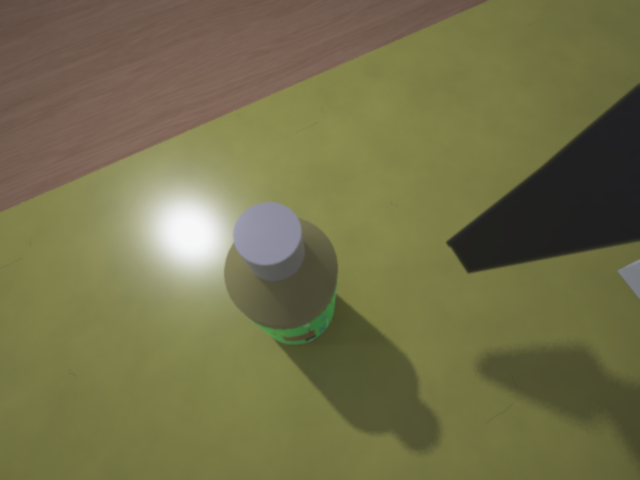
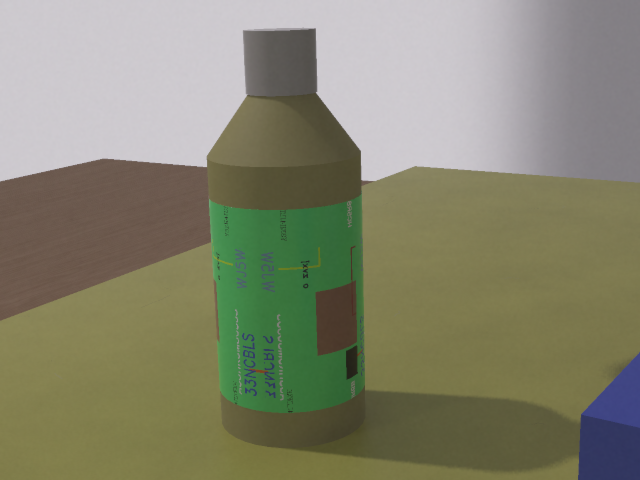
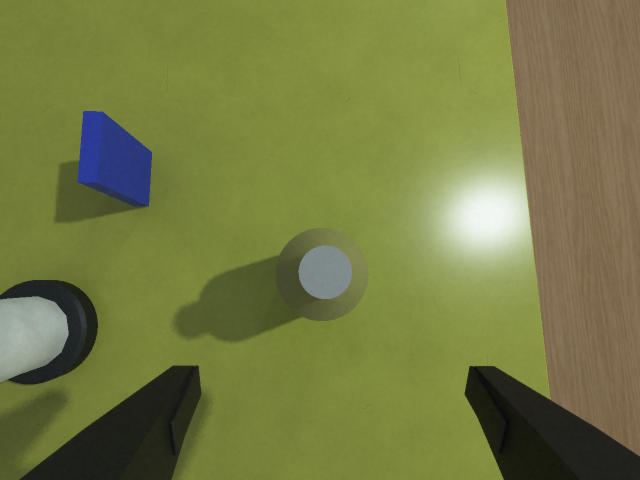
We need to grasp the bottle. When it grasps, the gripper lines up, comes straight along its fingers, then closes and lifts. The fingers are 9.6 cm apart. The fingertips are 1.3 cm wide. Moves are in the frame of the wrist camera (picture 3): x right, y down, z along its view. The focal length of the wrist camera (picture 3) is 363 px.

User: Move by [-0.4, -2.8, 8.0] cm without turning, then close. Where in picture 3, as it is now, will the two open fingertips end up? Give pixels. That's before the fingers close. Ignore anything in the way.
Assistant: [239, 276] and [404, 278]

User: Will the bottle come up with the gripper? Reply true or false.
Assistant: true

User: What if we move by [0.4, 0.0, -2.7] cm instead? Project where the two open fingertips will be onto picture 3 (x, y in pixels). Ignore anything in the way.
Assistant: [183, 417] and [519, 416]

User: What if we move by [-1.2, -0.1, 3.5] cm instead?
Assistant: [198, 348] and [408, 348]

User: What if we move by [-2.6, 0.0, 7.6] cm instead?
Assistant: [199, 327] and [368, 328]

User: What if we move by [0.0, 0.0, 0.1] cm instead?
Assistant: [201, 378] and [465, 379]
